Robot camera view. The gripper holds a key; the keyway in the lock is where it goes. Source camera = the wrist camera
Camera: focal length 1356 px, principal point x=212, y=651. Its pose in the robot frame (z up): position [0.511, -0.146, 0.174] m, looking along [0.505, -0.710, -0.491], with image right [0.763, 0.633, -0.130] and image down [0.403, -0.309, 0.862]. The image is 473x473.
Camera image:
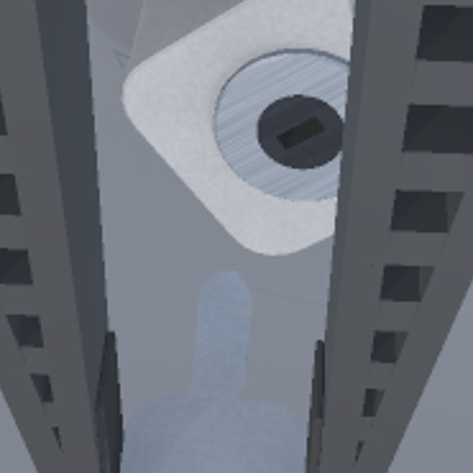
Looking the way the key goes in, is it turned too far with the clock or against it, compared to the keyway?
With it
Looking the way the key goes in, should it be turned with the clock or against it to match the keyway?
Against it
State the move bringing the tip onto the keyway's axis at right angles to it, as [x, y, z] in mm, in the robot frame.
[8.3, -0.5, 0.0]
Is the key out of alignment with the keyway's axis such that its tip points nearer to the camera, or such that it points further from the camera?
further
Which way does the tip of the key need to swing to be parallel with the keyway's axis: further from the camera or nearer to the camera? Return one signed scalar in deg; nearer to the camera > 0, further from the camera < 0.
+4
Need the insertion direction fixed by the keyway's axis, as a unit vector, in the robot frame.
[0.00, 0.00, -1.00]
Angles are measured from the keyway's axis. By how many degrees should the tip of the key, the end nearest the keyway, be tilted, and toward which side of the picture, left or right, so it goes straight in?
4° to the right
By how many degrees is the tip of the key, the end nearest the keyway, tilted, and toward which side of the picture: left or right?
4° to the left
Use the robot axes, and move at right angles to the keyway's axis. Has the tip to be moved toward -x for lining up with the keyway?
no
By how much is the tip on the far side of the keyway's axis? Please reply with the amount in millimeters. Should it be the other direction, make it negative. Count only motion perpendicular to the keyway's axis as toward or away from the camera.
-5.1
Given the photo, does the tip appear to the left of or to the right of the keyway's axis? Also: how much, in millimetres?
6.5 mm left
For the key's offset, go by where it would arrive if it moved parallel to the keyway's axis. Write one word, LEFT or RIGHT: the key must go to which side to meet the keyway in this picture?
RIGHT
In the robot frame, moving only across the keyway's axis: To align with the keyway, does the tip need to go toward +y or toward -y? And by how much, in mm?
0.5 mm -y
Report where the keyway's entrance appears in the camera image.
x=300, y=133
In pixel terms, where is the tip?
x=228, y=278
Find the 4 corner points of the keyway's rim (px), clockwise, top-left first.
x=275, y=136, x=315, y=115, x=326, y=129, x=286, y=150
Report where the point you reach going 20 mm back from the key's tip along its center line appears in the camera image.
x=219, y=395
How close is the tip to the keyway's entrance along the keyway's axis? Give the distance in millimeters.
34.8 mm
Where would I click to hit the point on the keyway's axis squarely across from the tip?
x=274, y=315
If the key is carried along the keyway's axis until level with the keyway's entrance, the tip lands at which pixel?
x=259, y=95
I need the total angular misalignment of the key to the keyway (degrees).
6
